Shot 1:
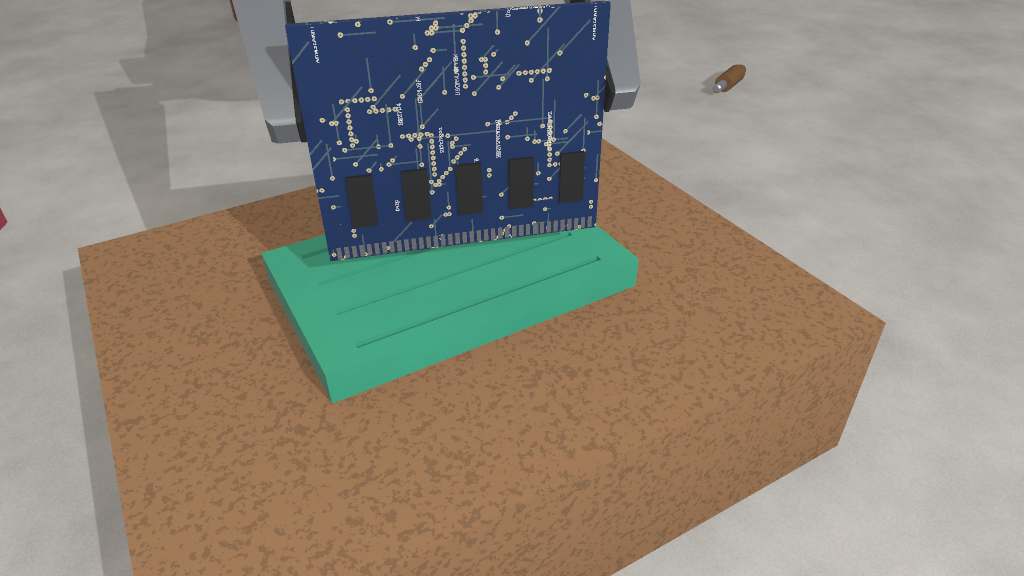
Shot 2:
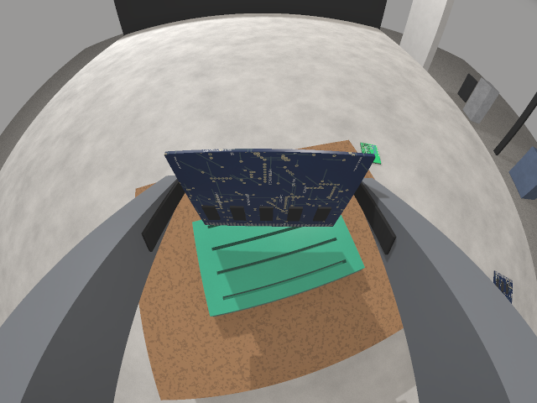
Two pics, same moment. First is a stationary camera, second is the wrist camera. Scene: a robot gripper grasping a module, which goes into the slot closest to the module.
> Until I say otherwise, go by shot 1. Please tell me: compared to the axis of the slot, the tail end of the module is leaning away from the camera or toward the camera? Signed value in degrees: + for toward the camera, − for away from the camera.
-1
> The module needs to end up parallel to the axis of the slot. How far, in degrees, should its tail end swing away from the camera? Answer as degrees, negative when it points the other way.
-1
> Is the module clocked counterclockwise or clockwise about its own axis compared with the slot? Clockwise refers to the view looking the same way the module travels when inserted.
Clockwise
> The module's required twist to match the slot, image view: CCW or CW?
CCW
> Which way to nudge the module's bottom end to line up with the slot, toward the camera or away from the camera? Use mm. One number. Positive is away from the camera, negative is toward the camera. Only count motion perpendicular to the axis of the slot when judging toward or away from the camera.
0.9
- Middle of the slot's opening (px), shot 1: (461, 270)
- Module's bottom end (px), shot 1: (466, 242)
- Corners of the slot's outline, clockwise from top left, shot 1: (339, 309), (565, 233), (569, 236), (341, 313)
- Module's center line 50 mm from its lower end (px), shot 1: (456, 65)
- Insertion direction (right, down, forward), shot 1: [0.01, 0.79, 0.61]
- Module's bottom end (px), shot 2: (269, 225)
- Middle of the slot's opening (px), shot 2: (271, 233)
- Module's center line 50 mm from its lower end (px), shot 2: (269, 172)
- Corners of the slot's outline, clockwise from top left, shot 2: (213, 247), (325, 217), (326, 219), (214, 250)
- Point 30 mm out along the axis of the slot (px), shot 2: (273, 210)
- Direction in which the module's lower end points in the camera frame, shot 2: [0.00, 0.49, 0.87]
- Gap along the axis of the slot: 10.1 mm
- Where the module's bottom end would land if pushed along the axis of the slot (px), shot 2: (268, 232)
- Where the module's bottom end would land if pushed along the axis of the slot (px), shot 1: (468, 271)
